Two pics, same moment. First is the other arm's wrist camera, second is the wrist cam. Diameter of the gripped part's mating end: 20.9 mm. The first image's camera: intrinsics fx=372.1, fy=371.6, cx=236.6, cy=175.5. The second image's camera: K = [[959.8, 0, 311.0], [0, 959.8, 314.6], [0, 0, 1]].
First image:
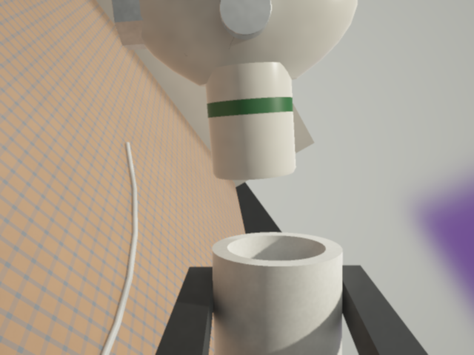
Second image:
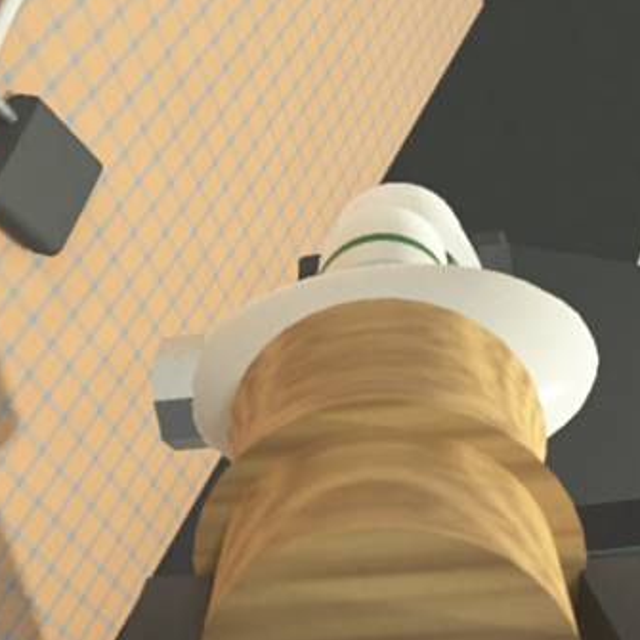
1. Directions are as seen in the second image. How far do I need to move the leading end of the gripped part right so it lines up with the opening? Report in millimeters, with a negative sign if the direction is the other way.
3.1
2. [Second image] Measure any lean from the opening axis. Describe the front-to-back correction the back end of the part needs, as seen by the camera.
Leaning toward the camera
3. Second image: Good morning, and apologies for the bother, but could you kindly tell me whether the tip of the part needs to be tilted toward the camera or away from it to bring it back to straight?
Away
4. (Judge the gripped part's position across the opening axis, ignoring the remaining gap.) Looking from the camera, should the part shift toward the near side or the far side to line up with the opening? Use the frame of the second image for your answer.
Far side
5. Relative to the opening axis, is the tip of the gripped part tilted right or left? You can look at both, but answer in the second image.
Right
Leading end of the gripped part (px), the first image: [254, 173]
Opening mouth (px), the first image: [276, 246]
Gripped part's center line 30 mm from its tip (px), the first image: [245, 50]
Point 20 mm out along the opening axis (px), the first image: [275, 157]
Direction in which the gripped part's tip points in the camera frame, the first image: [0.07, 0.99, 0.15]
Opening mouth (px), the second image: [408, 295]
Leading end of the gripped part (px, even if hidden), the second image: [382, 263]
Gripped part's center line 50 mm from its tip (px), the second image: [384, 412]
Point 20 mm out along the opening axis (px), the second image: [417, 331]
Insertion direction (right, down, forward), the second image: [0.02, -0.33, 0.95]
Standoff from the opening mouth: 15.9 mm
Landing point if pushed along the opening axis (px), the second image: [377, 239]
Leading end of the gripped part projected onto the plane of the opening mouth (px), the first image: [254, 235]
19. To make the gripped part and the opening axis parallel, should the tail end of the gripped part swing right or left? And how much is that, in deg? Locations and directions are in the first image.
Right, 3°
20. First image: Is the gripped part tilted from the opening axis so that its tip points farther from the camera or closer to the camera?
Farther
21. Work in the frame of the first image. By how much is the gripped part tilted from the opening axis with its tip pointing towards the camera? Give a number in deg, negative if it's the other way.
-5
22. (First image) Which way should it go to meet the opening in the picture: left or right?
Right
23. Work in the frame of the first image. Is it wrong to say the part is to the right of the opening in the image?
Yes
